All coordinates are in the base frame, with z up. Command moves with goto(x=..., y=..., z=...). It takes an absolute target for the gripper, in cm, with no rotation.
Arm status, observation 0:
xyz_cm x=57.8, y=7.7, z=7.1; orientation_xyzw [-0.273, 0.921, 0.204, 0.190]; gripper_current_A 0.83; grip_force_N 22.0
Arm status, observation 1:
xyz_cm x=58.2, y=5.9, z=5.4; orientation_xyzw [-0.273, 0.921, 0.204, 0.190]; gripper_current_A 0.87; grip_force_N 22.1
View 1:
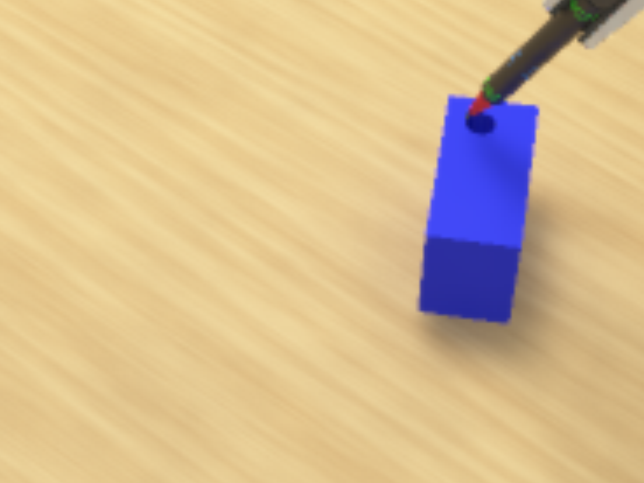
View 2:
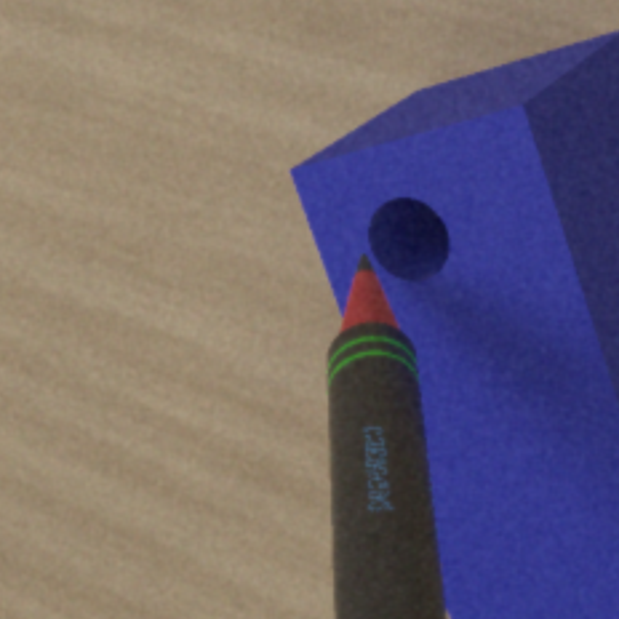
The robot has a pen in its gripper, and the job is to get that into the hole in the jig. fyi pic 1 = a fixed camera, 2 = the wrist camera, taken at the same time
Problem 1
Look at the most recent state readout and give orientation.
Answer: [-0.273, 0.921, 0.204, 0.190]
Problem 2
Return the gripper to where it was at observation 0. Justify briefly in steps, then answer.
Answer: Now at x=58.2, y=5.9, z=5.4
Move by x=-0.4, y=1.8, z=1.7
x: 58.2 - 0.4 = 57.8
y: 5.9 + 1.8 = 7.7
z: 5.4 + 1.7 = 7.1
So: goto(x=57.8, y=7.7, z=7.1)
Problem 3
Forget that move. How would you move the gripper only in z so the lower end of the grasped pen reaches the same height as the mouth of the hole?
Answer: goto(x=58.2, y=5.9, z=5.2)
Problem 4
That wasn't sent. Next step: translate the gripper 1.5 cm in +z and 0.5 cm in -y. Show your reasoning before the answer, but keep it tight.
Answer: Now at x=58.2, y=5.9, z=5.4
Move by x=0.0, y=-0.5, z=1.5
x: 58.2 + 0.0 = 58.2
y: 5.9 - 0.5 = 5.4
z: 5.4 + 1.5 = 6.9
So: goto(x=58.2, y=5.4, z=6.9)
